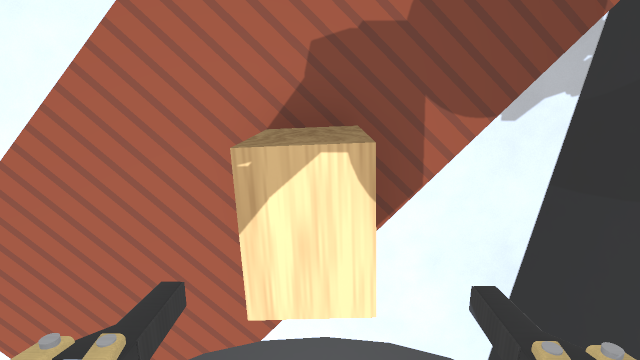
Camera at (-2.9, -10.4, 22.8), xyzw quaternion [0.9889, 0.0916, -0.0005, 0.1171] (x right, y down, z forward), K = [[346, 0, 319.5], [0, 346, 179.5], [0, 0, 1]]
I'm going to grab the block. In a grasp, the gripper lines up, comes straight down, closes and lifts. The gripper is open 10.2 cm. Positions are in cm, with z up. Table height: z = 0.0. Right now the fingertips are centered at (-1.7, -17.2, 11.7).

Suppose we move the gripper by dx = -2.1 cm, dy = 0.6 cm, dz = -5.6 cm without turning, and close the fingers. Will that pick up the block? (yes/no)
yes

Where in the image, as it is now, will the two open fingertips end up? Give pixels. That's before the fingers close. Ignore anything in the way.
(190, 217) and (389, 218)

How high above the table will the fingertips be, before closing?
6.1 cm
